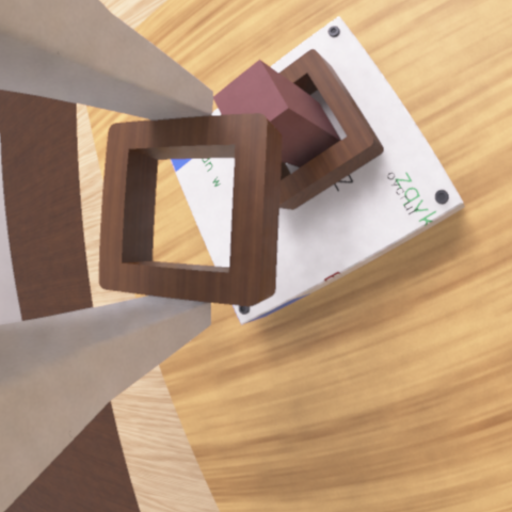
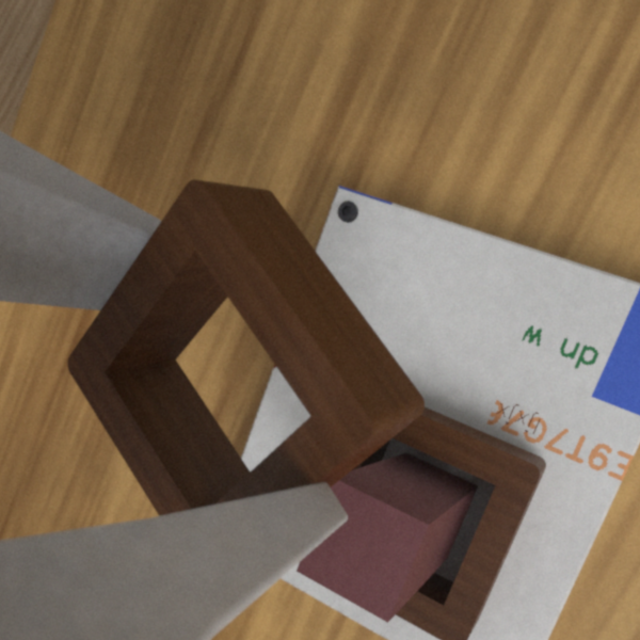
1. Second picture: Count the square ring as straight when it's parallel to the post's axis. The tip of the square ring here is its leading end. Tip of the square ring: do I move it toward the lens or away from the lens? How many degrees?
Away from the lens, 13°
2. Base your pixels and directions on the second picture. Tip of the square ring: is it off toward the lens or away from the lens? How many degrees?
Toward the lens, 13°
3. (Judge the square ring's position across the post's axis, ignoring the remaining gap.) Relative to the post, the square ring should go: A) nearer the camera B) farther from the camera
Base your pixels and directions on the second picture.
A
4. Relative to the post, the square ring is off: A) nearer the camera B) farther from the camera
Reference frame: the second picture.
B
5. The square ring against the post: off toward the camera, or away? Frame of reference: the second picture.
away
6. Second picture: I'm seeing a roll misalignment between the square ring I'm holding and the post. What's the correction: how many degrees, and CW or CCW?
31° CCW
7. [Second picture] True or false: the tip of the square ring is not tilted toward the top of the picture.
False
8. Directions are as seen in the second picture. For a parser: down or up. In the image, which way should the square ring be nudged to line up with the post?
down
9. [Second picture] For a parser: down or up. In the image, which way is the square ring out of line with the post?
up
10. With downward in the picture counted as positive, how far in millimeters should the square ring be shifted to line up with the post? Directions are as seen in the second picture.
+33 mm
